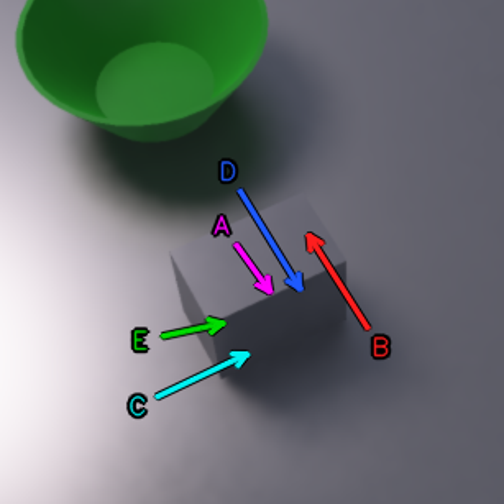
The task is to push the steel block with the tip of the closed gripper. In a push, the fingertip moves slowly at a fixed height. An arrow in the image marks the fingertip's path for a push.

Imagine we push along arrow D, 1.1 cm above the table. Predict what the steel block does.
It slides, and turns clockwise by about 35° (seen from above).
